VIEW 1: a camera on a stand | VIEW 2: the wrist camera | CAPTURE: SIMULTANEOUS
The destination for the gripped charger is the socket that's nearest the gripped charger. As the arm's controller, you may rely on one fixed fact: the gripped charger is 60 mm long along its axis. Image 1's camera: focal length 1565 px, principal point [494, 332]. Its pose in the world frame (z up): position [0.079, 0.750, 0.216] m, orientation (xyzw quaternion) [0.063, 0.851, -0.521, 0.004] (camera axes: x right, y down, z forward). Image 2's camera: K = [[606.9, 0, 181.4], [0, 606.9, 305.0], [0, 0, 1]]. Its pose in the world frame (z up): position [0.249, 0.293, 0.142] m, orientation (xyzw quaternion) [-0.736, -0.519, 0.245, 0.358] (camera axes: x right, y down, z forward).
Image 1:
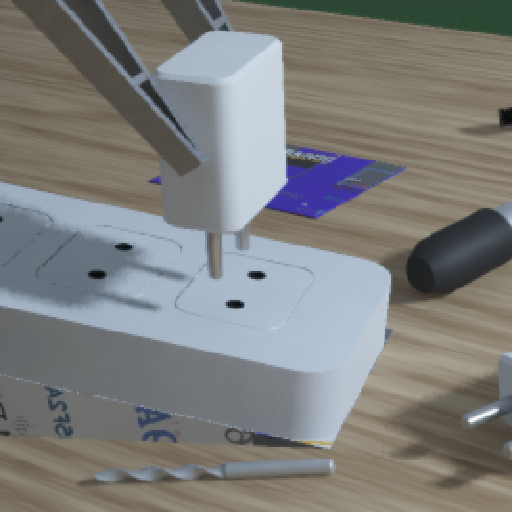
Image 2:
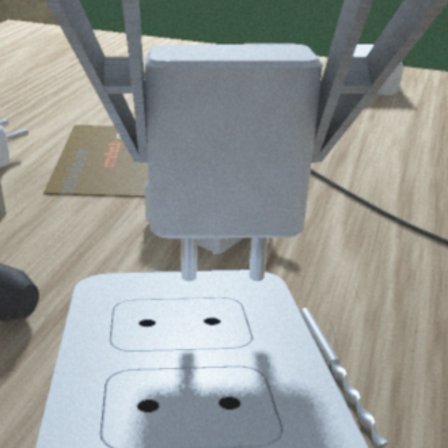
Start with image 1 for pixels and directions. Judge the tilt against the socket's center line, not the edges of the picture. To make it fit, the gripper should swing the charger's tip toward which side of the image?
Left
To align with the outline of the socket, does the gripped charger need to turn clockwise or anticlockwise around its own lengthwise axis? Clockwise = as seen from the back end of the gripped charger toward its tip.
anticlockwise
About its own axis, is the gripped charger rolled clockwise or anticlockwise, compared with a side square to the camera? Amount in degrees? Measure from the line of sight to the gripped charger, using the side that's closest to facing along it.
24 deg clockwise
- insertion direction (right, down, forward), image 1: [-0.13, 0.86, 0.49]
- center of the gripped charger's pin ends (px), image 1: [229, 262]
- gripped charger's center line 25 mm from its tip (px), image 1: [225, 178]
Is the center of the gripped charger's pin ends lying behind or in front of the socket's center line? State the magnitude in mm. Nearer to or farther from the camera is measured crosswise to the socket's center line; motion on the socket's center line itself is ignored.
11.2 mm in front
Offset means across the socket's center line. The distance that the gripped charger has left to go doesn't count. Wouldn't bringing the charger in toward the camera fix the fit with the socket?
No
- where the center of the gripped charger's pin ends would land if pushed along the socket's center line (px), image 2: [221, 323]
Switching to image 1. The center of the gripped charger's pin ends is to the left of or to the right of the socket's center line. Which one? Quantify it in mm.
4.9 mm left
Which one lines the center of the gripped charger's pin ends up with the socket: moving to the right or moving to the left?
right
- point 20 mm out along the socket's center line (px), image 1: [250, 227]
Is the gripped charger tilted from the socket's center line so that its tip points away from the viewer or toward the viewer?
toward
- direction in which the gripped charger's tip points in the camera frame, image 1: [-0.03, 0.88, 0.47]
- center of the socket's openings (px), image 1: [246, 289]
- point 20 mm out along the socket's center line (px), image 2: [179, 258]
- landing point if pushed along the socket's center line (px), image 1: [227, 307]
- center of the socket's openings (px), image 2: [179, 322]
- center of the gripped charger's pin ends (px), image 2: [222, 278]
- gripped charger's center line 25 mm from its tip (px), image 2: [226, 194]
